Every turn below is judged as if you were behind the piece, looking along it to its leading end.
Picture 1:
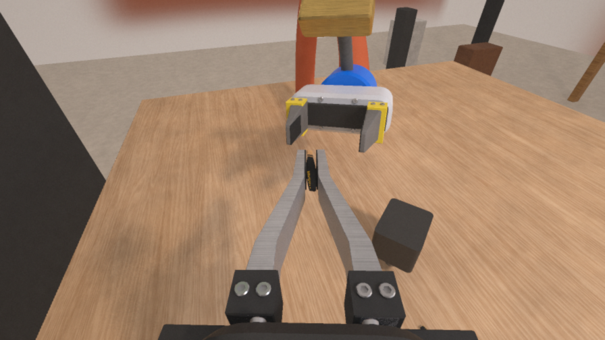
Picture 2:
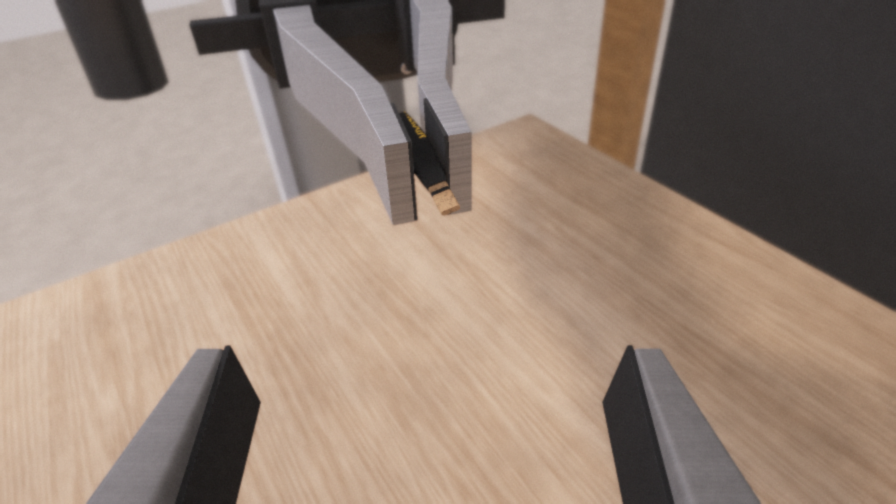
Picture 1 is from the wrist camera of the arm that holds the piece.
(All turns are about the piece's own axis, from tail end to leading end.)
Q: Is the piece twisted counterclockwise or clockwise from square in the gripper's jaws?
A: Clockwise
